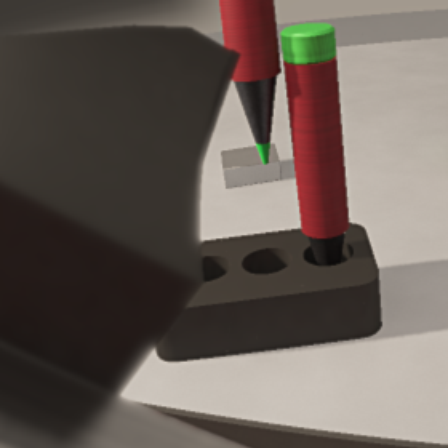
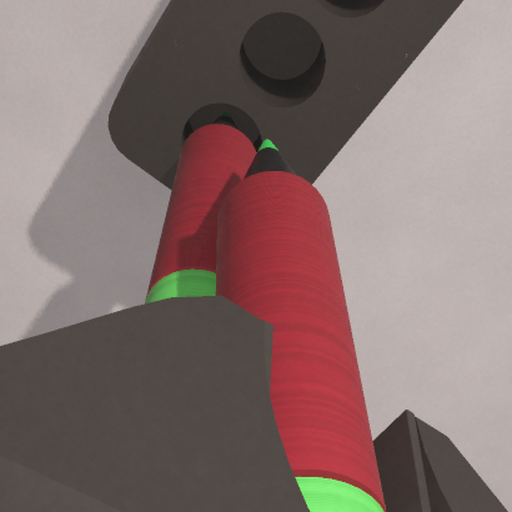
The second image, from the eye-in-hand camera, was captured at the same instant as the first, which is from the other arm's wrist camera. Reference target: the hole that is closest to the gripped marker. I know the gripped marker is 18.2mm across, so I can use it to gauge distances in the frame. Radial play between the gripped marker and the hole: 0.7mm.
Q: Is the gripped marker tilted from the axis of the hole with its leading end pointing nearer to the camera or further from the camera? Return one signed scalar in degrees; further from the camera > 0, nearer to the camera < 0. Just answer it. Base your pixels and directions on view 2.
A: -1.8
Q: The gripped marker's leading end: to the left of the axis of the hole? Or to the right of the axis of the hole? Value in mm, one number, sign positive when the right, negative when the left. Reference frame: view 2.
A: -3.0
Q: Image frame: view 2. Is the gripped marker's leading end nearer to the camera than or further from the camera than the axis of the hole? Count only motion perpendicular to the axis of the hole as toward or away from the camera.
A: Further
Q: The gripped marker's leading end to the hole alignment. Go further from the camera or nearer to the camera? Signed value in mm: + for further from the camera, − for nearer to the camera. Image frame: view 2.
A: -3.6
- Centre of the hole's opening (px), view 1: (266, 260)
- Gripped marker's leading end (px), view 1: (265, 163)
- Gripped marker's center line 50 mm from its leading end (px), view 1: (249, 23)
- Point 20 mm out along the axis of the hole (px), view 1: (259, 214)
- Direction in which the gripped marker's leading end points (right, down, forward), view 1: [0.06, 0.88, 0.47]
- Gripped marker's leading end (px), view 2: (267, 144)
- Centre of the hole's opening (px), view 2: (282, 61)
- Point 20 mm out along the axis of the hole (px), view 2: (282, 90)
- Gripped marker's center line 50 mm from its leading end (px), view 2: (278, 286)
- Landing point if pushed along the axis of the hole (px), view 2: (268, 78)
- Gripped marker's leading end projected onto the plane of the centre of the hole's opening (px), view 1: (278, 259)
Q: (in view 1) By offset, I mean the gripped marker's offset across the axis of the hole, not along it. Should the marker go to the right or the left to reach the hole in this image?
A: The left
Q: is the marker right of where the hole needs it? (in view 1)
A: yes
